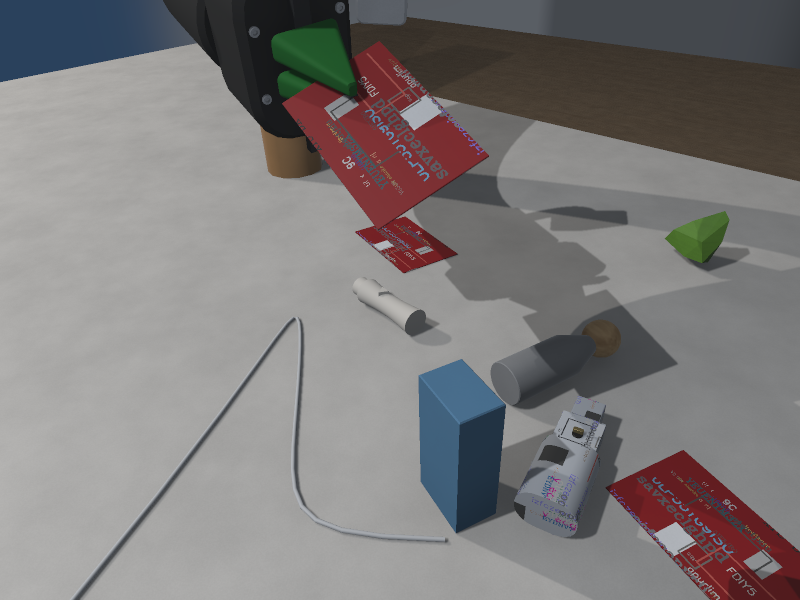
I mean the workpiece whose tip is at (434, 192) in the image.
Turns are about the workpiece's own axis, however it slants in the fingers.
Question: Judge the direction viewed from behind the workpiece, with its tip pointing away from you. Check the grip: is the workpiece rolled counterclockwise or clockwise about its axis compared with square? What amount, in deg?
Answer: Clockwise, 18 degrees
